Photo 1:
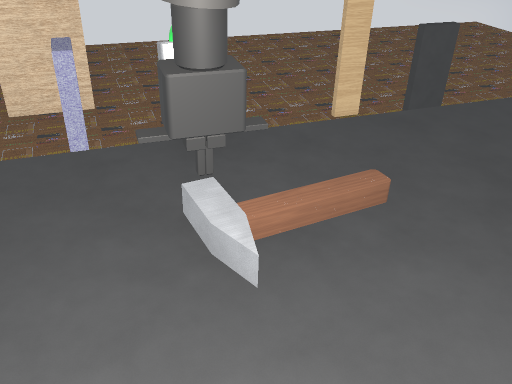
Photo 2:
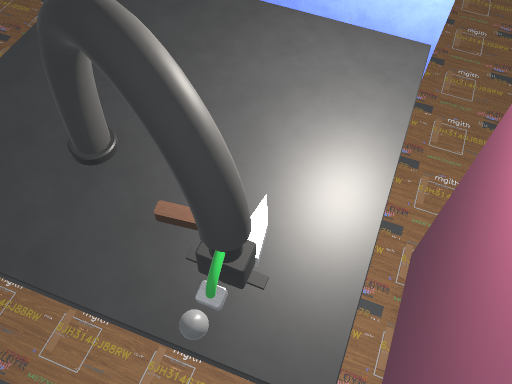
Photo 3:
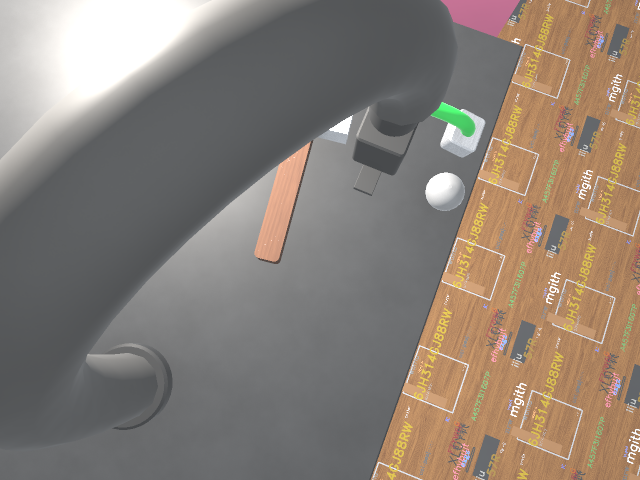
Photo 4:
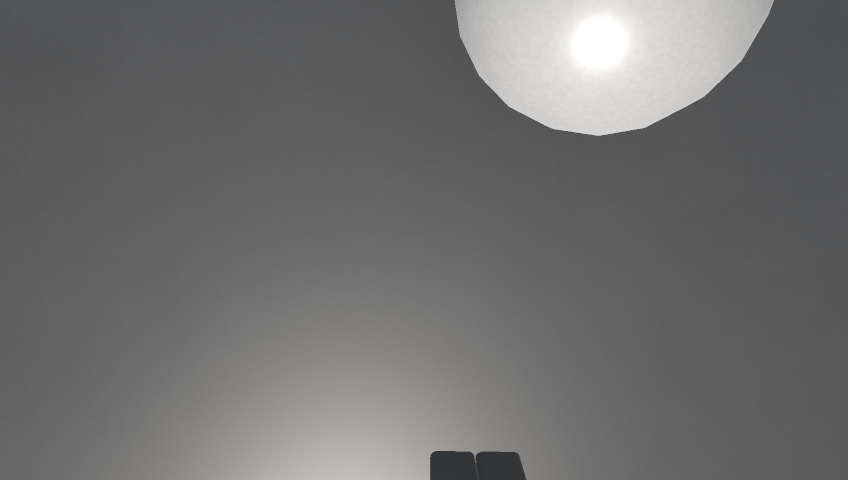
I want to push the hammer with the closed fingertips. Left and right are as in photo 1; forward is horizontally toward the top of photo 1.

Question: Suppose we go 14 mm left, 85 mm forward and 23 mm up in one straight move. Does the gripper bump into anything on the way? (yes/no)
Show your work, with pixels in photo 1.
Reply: Path of the gripper's tip: [204, 173] to [199, 119]
Height above the table: 13 mm to 36 mm
After 64 mm, a finger hits the ball at [203, 129].
Answer: yes
